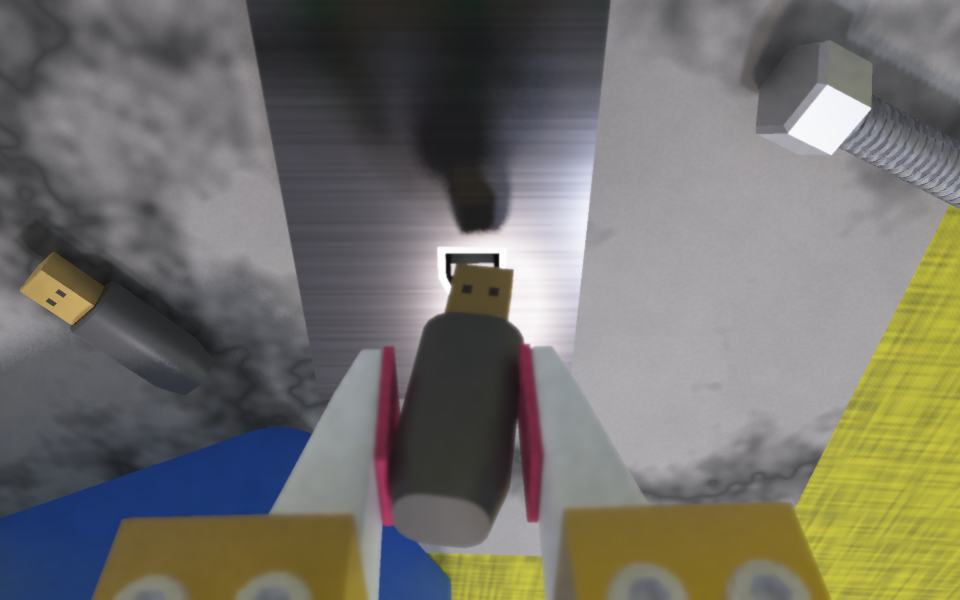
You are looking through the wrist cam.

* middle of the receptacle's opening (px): (472, 272)
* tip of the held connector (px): (484, 285)
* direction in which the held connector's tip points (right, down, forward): [0.13, -0.63, 0.77]
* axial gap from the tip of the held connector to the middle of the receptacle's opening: 8.1 mm
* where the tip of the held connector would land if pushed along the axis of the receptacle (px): (483, 252)
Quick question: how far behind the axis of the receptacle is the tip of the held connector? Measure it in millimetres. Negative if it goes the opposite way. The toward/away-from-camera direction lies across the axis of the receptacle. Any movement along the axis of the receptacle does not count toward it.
-3.8
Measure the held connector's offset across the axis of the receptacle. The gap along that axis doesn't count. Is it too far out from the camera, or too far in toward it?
Too far in toward the camera, 3.8 mm.
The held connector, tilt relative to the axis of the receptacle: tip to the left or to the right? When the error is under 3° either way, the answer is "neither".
right
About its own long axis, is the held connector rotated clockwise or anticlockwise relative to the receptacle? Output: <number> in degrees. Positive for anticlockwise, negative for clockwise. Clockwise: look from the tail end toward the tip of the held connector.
-2
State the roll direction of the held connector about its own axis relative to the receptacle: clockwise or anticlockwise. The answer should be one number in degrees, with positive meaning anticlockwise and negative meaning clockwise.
-2
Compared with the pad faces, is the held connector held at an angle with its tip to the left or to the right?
right
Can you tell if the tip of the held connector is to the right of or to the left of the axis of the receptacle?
right
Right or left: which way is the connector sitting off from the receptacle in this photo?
right
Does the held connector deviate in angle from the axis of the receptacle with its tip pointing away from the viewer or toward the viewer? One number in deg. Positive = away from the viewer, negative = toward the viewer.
0
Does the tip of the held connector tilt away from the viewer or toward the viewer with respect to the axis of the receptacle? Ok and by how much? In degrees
0°
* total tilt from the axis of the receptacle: 7°
